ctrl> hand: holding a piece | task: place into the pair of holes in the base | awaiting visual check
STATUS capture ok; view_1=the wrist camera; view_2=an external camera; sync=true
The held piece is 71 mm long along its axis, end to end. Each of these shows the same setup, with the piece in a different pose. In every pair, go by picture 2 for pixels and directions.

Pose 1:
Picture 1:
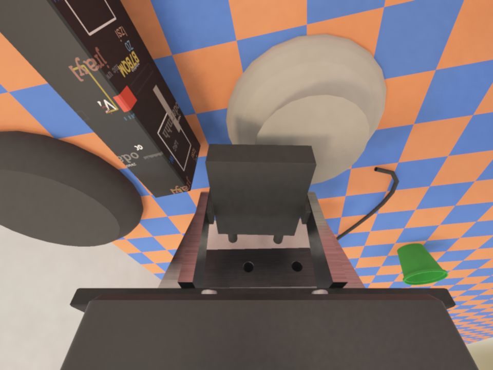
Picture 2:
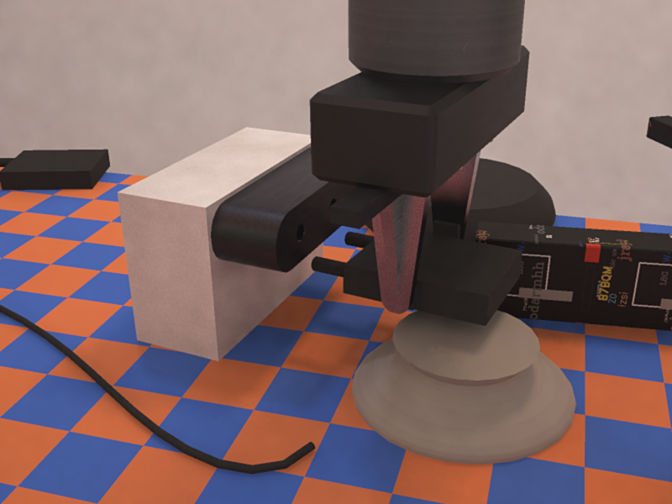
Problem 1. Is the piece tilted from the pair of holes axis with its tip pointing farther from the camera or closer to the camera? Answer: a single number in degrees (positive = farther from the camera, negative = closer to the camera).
3

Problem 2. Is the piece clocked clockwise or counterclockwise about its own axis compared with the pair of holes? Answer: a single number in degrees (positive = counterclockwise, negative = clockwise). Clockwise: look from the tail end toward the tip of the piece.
-1

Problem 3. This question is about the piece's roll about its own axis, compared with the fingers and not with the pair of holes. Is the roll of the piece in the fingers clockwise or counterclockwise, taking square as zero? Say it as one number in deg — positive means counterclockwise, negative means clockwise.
-2

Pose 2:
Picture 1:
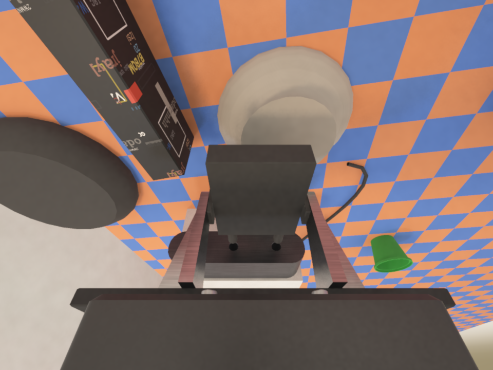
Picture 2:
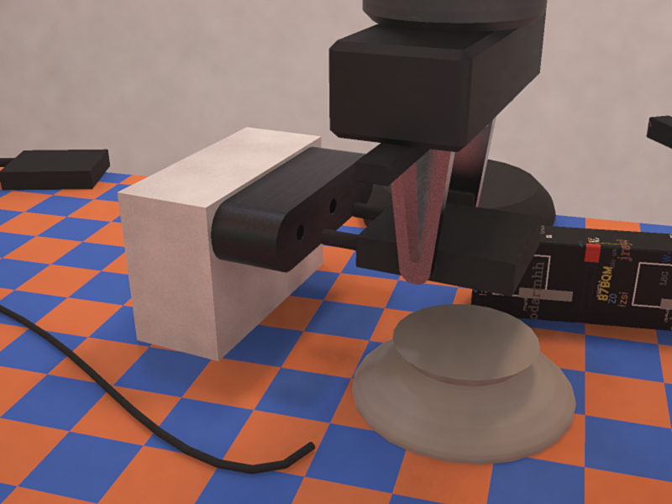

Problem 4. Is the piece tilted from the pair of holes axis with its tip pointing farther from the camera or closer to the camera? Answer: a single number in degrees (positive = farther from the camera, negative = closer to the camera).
0

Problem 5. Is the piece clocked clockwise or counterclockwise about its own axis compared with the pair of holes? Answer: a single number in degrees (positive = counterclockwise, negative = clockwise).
0

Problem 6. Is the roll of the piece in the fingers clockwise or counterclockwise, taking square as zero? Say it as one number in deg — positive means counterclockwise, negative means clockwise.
0

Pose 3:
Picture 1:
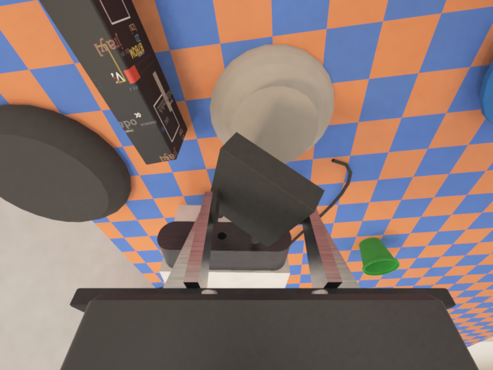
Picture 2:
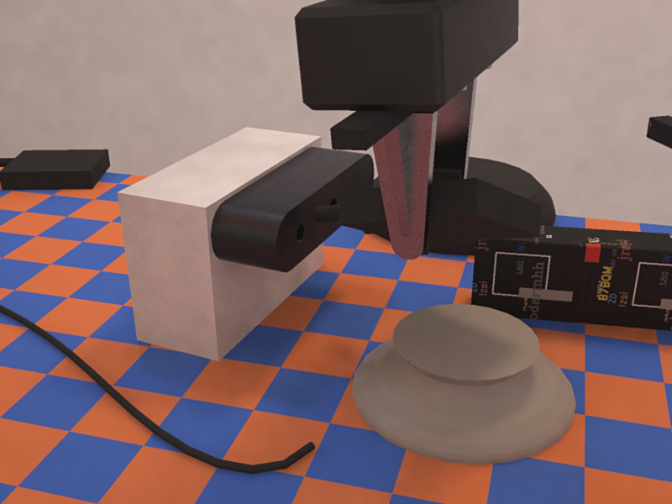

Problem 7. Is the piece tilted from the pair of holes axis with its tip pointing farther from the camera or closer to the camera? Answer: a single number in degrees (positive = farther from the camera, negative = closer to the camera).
19

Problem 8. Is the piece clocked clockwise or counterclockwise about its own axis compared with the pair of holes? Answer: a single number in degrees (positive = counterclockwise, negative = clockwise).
-30

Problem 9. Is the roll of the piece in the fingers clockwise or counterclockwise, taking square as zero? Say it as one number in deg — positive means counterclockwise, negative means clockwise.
-32

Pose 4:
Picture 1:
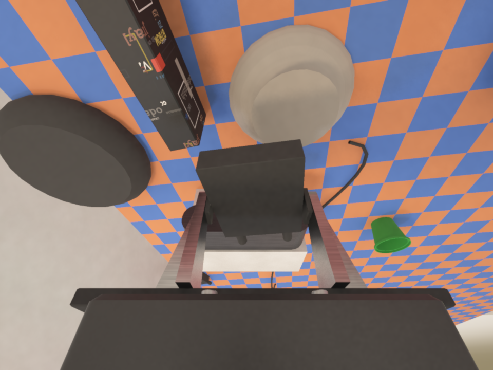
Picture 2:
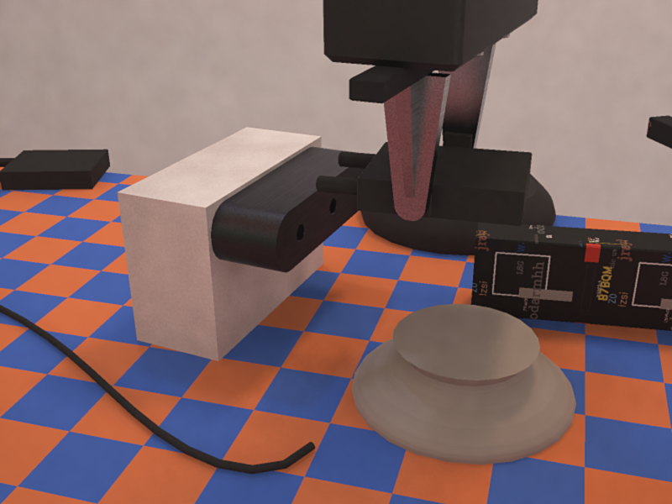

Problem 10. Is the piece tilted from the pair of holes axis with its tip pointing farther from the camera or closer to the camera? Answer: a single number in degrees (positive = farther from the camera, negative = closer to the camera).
-8

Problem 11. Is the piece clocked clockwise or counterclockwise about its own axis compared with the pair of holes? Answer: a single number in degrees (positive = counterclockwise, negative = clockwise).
0

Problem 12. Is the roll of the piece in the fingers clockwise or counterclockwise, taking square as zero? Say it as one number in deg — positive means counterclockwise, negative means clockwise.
0
